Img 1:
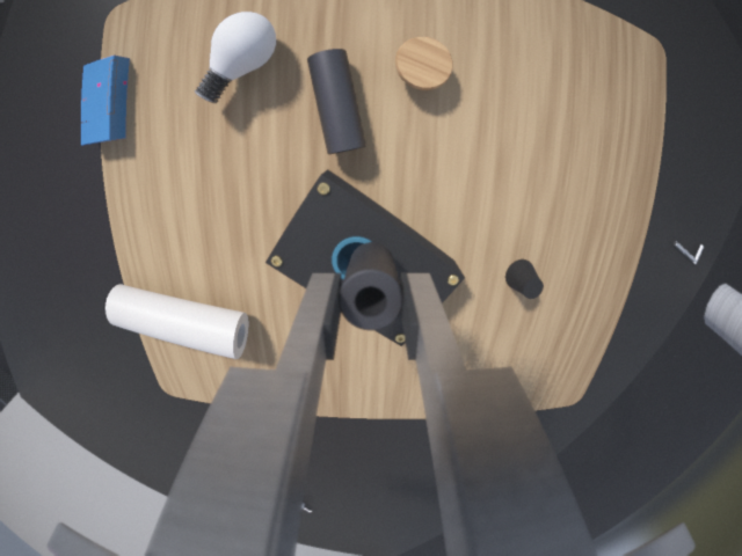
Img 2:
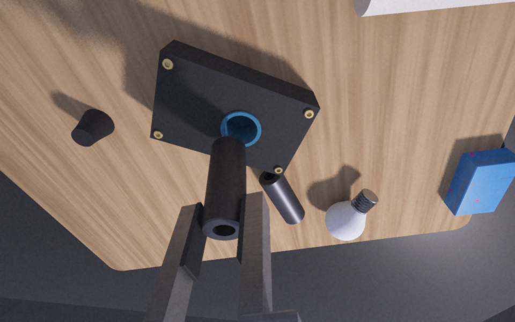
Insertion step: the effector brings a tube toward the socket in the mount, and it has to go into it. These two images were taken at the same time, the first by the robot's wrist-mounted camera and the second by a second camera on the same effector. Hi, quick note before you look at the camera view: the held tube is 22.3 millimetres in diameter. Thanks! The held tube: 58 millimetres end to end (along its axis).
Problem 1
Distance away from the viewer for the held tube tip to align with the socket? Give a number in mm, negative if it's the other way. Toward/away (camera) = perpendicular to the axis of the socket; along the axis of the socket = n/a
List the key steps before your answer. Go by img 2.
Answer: Img 2: tip at (228, 149), socket at (240, 130)
Img 1: tip at (372, 263), socket at (356, 261)
Let g be the gap along the axis, d the offset away from img 2's camera, and s the offset to the right in img 2
s ≈ -5.8 mm
In img 2 it looks 13.0 mm out along the axis: 0.51 g + 0.86 d + 0.03 s = 13.0
In img 1 it looks 0.3 mm out along the axis: 0.37 g - 0.87 d - 0.31 s = 0.3
Solving: g = 13.4 mm, d = 7.4 mm
Answer: -7.4
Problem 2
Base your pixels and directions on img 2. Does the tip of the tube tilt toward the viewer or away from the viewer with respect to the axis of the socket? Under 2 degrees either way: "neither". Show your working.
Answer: Tip at (228, 149)
50 mm back along its center line: (224, 217)
If it were straight, that would be at (217, 208)
The difference has a component of 8.9 px away from the viewer
At about 1.32 px/mm, that's 8.9 / 1.32 = 6.7 mm
Its back end leans asin(6.7 / 50) = 8° that way, so its tip points toward the viewer
Answer: Toward
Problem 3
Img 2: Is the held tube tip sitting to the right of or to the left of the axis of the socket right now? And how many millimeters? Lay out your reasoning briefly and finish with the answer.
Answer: Tip at (228, 149), socket at (240, 130)
Gap along the axis ≈ 13.2 mm
Pushed straight in, it lands at (230, 138)
Its miss has a component of 8.6 px to the left
Scale that way ≈ 1.47 px/mm
Offset = 8.6 / 1.47 = 5.9 mm
Answer: Left, 5.9 mm
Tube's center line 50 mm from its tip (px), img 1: (370, 294)
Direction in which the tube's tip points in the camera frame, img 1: [0.01, -0.27, 0.96]
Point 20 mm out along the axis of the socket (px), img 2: (238, 147)
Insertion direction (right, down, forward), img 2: [0.01, -0.61, 0.79]
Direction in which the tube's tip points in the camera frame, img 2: [-0.04, -0.72, 0.69]
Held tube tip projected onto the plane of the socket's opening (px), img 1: (372, 254)
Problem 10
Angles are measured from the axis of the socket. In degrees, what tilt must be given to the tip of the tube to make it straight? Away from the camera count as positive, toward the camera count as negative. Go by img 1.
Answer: -9°
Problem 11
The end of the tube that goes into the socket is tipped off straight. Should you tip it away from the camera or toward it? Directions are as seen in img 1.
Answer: toward
